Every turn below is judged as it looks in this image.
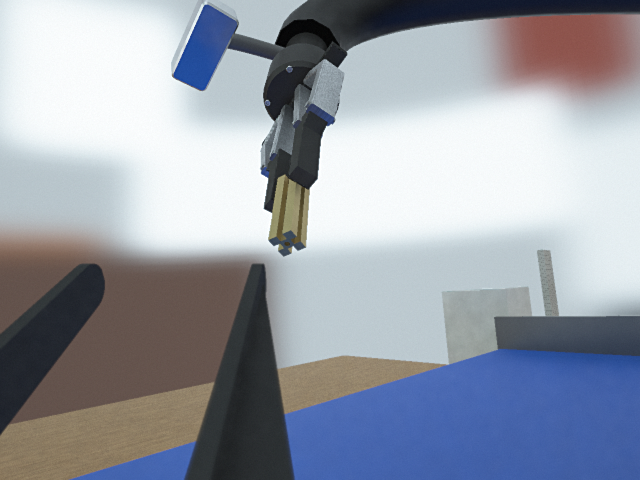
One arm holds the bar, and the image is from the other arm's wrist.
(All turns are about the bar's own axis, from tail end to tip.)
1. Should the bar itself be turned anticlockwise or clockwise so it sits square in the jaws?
anticlockwise

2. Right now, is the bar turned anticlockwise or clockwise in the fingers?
clockwise
